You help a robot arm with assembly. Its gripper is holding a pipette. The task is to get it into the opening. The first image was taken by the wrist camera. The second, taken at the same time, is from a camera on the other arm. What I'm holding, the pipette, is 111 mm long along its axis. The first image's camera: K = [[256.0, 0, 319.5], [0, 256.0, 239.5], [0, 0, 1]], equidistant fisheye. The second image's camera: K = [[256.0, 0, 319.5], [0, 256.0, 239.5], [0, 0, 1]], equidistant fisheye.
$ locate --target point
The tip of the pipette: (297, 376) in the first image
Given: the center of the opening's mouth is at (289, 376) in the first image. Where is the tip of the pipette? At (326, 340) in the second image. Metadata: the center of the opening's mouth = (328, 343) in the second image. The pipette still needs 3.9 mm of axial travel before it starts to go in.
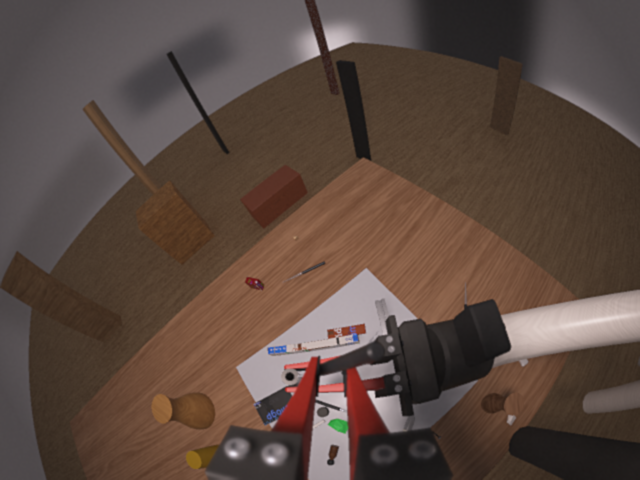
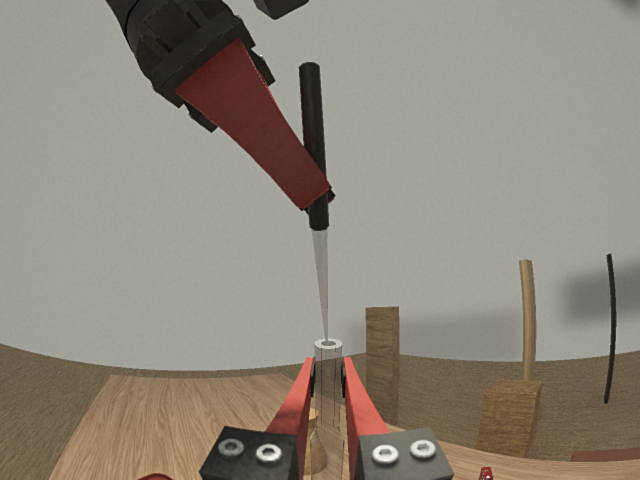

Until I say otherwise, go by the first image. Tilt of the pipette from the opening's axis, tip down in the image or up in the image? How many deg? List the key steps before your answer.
Tip at (297, 376)
50 mm back along its center line: (320, 370)
If it were straight, that would be at (288, 367)
The difference has a component of 1.4 px down in the image
At about 1.74 px/mm, that's 1.4 / 1.74 = 0.8 mm
Its tail end leans asin(0.8 / 50) = 1° that way, so its tip points up in the image
So: 1° up

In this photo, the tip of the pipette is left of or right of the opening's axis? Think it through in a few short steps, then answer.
Tip at (297, 376), opening at (289, 376)
Gap along the axis ≈ 3.9 mm
Pushed straight in, it lands at (298, 377)
Its miss has a component of 8.5 px right
Scale that way ≈ 1.34 px/mm
Offset = 8.5 / 1.34 = 6.3 mm
So: right

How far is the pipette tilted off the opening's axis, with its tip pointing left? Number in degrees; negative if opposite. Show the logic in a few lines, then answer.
Tip at (297, 376)
50 mm back along its center line: (320, 370)
If it were straight, that would be at (288, 367)
The difference has a component of 31.0 px right
At about 1.83 px/mm, that's 31.0 / 1.83 = 16.9 mm
Its tail end leans asin(16.9 / 50) = 20° that way, so its tip points left
So: 20
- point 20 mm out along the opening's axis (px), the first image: (286, 373)
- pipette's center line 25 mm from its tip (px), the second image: (323, 294)
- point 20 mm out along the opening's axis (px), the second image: (328, 303)
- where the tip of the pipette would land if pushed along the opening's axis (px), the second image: (326, 348)

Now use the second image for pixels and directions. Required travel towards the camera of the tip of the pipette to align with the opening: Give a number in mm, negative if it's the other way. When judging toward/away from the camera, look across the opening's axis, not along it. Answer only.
-6.3

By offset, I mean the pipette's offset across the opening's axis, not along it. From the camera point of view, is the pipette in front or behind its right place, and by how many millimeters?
In front, 6.3 mm
